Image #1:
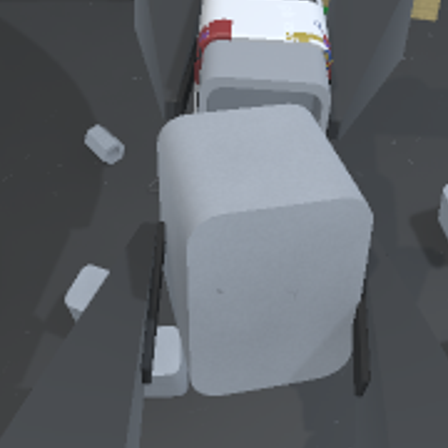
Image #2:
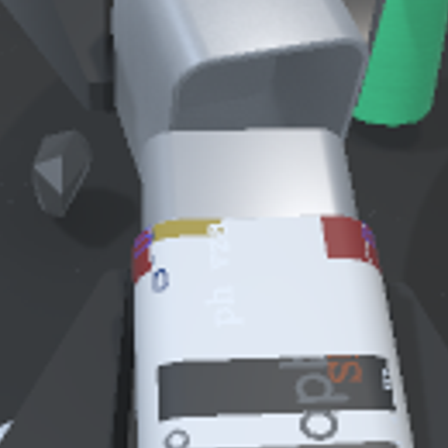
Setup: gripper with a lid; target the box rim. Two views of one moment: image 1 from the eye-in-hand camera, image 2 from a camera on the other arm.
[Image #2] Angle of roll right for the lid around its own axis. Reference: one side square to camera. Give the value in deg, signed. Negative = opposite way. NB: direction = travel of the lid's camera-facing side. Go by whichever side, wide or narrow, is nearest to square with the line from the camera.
22
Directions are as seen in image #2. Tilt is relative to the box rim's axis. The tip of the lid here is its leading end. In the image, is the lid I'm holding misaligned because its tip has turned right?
Yes
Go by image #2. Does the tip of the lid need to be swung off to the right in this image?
No.
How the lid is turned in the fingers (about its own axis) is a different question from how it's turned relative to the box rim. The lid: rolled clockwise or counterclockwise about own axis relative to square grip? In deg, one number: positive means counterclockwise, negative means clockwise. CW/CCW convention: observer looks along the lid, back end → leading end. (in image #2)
3
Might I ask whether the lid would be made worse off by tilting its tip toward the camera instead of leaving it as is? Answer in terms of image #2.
No
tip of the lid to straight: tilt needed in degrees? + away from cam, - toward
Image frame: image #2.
-7°
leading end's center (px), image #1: [236, 201]
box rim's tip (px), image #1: [259, 157]
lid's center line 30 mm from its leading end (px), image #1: [275, 300]
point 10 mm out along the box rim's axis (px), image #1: [259, 185]
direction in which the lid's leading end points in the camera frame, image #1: [-0.19, -0.55, 0.81]
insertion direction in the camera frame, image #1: [0.06, -0.62, 0.78]
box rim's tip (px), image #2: [236, 224]
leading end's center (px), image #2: [258, 145]
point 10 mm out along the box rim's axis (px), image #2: [231, 173]
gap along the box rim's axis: 15.7 mm
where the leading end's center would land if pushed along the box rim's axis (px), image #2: [268, 222]
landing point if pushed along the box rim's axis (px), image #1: [237, 155]
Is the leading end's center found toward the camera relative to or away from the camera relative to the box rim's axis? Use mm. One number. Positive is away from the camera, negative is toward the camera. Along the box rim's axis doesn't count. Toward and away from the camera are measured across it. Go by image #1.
-0.5
